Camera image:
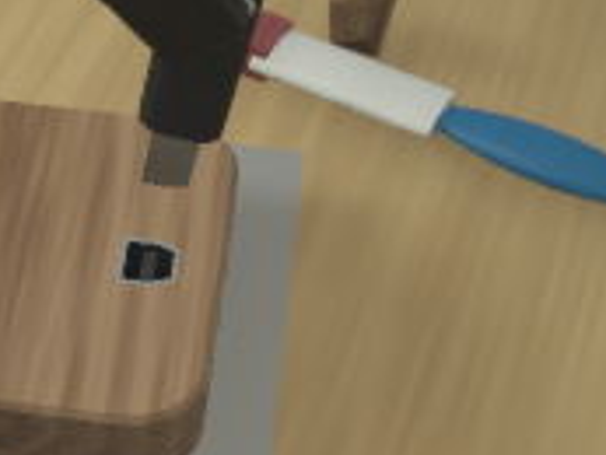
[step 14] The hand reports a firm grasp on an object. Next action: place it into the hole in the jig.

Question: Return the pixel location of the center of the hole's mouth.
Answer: (148, 262)

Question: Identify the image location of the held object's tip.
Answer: (166, 169)

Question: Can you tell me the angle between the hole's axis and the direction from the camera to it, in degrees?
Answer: 44.9

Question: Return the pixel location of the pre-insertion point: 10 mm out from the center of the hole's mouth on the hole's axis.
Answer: (151, 217)

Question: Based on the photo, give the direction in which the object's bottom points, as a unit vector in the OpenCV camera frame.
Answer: [-0.15, 0.50, 0.85]

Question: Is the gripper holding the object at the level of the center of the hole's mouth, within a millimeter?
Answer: No

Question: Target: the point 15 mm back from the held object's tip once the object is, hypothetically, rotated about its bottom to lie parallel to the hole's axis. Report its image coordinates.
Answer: (172, 89)

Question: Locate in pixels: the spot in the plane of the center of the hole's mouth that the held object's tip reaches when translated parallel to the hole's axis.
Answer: (160, 263)

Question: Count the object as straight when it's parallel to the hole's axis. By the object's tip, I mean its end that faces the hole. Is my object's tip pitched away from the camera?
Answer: Yes.

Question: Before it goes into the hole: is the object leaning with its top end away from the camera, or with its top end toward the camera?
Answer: toward

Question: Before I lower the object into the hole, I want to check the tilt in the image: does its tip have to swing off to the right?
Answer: Yes

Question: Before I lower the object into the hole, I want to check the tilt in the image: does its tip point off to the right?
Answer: No

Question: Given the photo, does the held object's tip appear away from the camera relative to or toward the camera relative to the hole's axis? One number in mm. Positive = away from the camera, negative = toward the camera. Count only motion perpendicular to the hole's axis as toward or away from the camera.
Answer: -0.1
